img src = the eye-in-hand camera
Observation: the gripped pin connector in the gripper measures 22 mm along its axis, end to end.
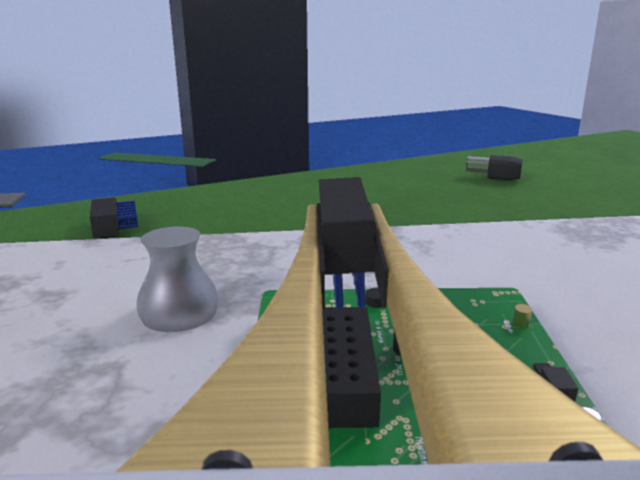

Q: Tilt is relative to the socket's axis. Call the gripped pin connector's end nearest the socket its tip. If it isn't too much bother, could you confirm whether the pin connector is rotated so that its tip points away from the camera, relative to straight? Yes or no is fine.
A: No
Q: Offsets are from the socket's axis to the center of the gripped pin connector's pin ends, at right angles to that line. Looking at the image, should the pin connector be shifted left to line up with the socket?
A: Yes
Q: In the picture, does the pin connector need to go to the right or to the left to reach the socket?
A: It needs to go to the left.
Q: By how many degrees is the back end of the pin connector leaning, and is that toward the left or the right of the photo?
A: 3°, toward the left.
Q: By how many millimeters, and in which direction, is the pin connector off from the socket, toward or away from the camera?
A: 3.5 mm away from the camera
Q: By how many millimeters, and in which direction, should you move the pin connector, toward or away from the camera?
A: 3.5 mm toward the camera
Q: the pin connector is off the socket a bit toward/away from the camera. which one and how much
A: away, 3.5 mm
